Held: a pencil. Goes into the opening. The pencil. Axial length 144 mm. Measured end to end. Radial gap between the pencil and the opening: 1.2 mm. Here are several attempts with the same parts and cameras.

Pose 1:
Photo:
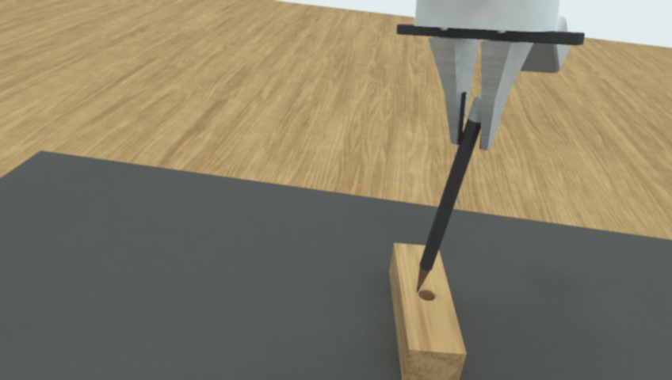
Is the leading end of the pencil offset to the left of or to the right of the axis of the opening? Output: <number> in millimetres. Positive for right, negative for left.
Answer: -7.0
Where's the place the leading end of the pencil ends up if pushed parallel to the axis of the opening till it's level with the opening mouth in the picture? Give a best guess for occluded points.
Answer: (416, 293)

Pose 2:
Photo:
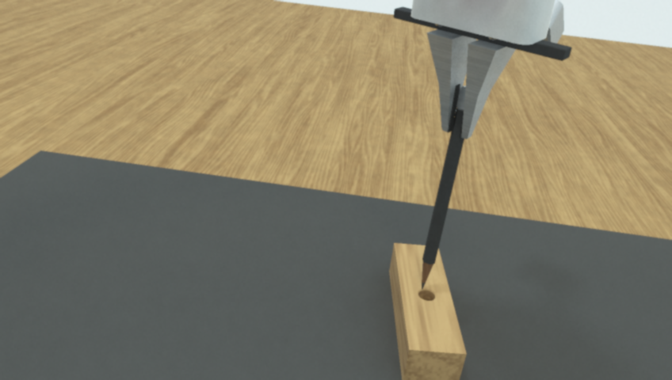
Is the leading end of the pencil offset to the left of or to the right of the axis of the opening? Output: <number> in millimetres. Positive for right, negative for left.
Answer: -4.1
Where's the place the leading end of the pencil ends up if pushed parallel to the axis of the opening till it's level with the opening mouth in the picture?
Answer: (421, 289)

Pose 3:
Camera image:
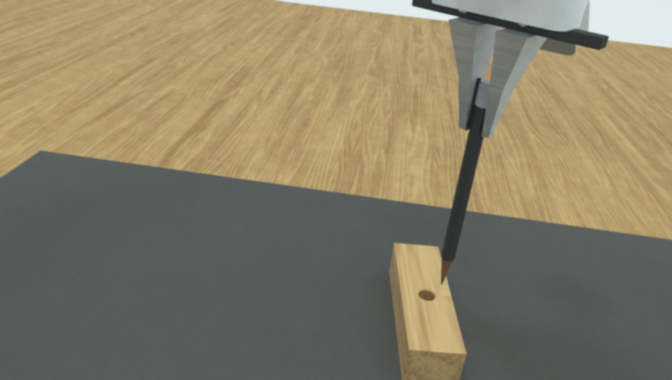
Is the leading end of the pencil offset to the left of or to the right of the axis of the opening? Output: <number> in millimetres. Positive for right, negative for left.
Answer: 8.0
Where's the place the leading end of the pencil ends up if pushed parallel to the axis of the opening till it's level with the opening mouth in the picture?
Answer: (438, 295)

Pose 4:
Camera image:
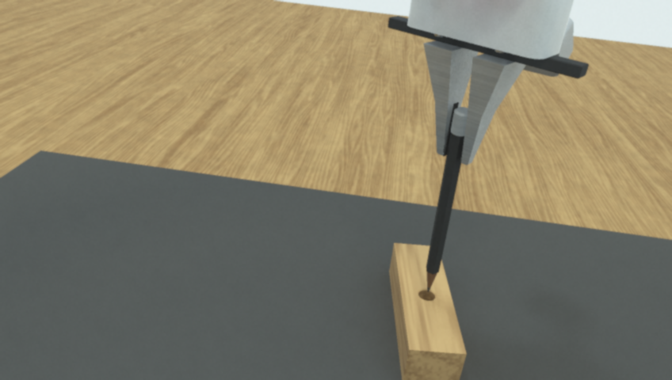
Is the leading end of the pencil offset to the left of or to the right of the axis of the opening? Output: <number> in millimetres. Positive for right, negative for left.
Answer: 0.3
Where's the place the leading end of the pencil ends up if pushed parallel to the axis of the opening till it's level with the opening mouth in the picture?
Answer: (427, 294)

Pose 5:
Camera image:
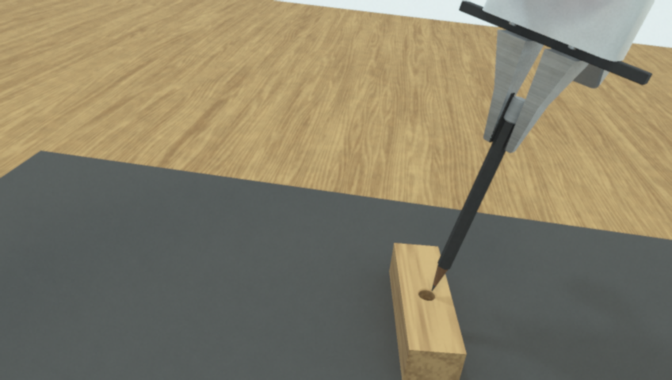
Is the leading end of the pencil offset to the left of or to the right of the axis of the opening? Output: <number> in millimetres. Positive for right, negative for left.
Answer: 2.7
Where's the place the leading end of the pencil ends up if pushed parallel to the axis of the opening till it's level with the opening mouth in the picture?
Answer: (430, 297)

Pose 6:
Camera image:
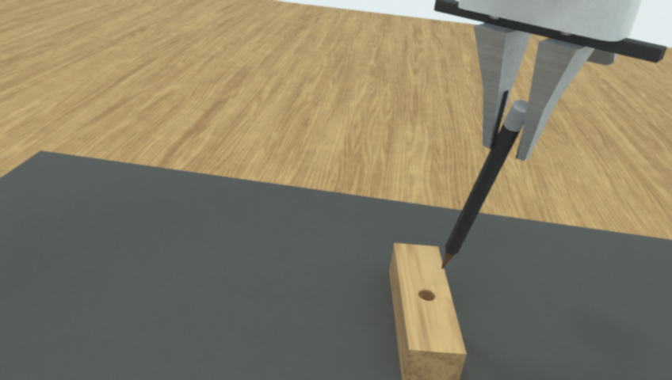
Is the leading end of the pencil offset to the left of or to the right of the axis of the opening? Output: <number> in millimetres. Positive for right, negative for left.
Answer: 6.1
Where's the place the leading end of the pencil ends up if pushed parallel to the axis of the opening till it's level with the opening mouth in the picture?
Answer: (436, 294)

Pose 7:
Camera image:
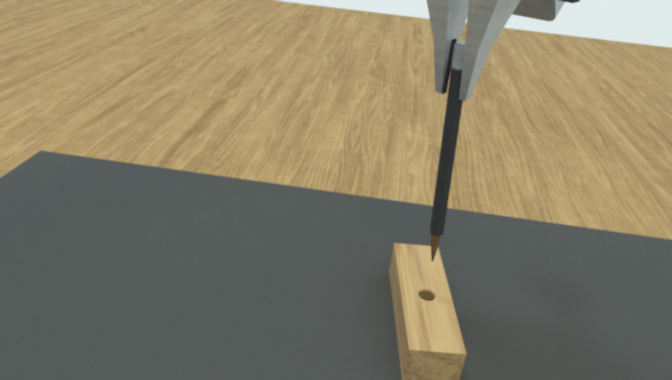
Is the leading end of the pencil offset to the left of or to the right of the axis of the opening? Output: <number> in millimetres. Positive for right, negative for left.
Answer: -1.3
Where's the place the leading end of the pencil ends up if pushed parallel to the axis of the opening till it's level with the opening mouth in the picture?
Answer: (424, 295)

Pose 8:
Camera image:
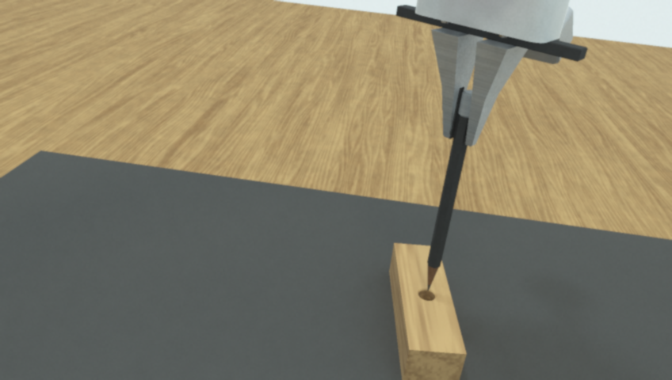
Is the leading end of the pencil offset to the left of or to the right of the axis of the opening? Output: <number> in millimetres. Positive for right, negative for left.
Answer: 0.0
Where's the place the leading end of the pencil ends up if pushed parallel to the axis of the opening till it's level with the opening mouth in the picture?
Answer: (427, 294)
